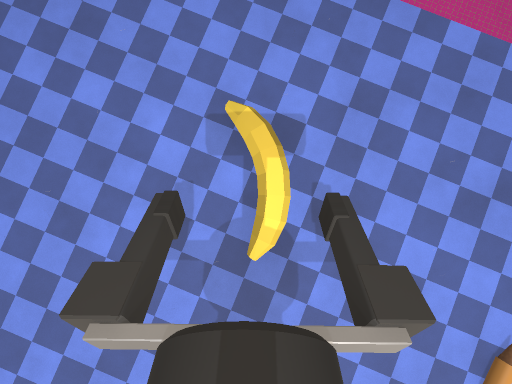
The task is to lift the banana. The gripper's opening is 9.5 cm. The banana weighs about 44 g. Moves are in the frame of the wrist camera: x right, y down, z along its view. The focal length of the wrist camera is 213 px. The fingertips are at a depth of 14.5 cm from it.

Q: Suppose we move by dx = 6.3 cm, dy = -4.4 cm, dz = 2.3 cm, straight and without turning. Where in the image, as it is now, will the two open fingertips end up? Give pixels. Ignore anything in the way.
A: (272, 146) and (392, 148)

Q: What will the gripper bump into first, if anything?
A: The banana

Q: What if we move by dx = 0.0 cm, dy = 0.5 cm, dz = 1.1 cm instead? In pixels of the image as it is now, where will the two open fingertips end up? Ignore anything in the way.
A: (187, 209) and (317, 211)

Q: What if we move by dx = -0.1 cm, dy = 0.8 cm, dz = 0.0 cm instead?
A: (181, 215) and (320, 217)
